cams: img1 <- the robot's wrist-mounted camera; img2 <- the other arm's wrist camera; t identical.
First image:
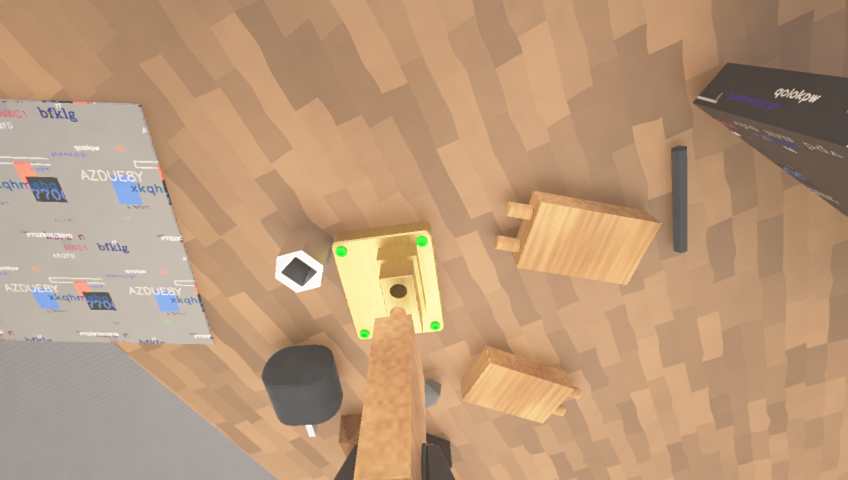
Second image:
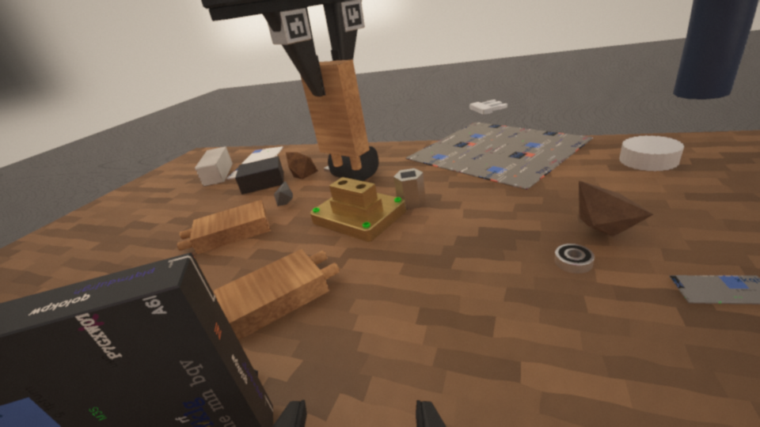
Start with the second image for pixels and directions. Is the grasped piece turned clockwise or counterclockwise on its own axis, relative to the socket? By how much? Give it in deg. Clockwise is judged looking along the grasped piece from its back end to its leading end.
0.0 deg
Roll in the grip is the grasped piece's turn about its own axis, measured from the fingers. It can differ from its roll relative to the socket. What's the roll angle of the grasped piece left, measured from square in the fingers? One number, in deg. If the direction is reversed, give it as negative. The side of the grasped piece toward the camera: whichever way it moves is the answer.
-8.4
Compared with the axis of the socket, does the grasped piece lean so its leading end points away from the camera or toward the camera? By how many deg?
away, 0.1 deg
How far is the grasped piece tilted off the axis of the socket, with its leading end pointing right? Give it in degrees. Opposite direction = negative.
0.0
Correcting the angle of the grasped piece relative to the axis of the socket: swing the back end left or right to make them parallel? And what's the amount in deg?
0.0 deg
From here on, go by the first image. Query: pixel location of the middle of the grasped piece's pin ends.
(401, 329)
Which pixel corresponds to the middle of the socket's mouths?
(401, 307)
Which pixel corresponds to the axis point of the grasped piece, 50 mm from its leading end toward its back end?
(397, 431)
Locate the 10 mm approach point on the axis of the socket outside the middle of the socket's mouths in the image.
(401, 321)
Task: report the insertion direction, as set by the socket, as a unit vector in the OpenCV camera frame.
[-0.01, -0.50, 0.87]
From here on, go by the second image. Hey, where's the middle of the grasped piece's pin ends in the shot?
(347, 166)
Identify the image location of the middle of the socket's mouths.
(351, 184)
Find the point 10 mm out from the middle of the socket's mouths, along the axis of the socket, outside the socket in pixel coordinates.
(349, 173)
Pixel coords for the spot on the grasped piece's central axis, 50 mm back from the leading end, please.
(333, 102)
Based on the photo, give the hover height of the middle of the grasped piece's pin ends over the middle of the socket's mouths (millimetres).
16 mm
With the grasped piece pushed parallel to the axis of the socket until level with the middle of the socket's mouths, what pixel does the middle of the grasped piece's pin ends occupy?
(351, 184)
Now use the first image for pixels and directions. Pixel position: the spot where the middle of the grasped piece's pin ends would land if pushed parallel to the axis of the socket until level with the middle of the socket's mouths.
(402, 306)
